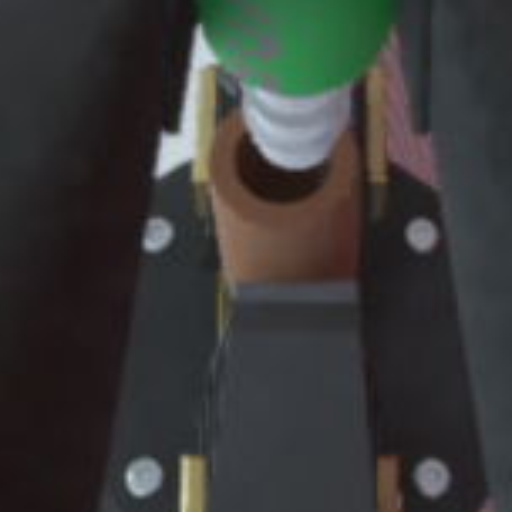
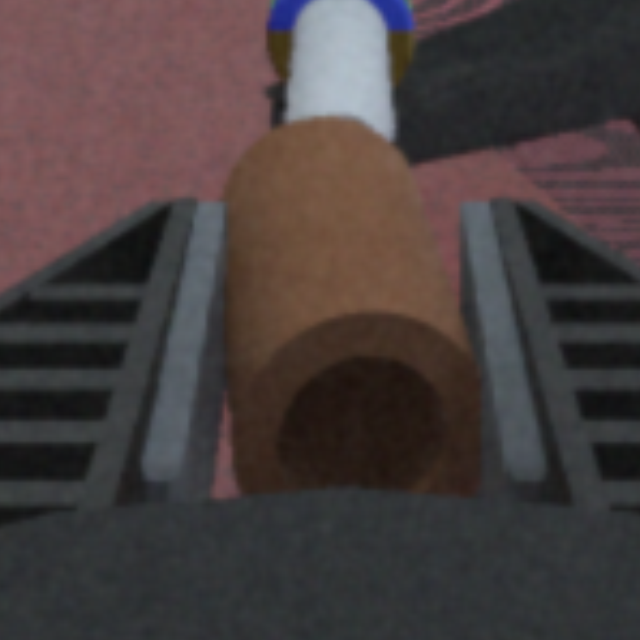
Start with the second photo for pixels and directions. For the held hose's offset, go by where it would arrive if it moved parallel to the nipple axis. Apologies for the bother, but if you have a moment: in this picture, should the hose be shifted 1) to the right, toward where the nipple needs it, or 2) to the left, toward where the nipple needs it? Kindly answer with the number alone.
1
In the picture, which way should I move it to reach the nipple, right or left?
right
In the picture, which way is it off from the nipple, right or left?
left
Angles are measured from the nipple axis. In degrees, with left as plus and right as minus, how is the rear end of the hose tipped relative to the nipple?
-7°
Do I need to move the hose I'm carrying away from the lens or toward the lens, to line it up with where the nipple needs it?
I need to move it away from the lens.
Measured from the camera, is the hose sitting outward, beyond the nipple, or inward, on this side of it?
Inward
